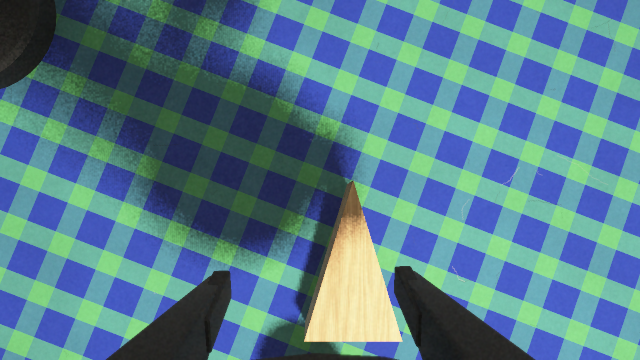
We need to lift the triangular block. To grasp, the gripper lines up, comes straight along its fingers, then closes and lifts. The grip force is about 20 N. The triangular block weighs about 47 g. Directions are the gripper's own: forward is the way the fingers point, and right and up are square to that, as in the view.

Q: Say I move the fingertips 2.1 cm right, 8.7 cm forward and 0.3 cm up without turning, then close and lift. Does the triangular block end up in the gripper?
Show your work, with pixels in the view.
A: Open fingertips: [296, 209] and [403, 206]
Their height above the table: 2.3 cm
Way in: clear.
The fingers overlap it by 1.9 cm from their tips.
Width at the pads: 1.3 cm
Once gripped, the pads press on it about 20° from head-on.
Weight: about 47 g
Center of mass: [349, 280]
The pads can hold that.
Answer: Yes.
